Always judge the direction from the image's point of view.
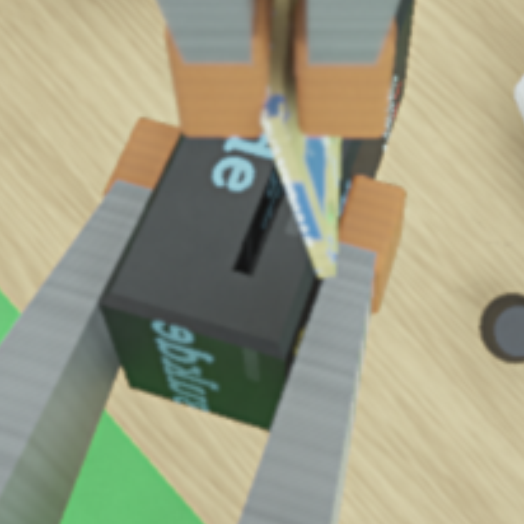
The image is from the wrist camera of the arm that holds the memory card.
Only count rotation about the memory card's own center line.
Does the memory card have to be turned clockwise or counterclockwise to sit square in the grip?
counterclockwise
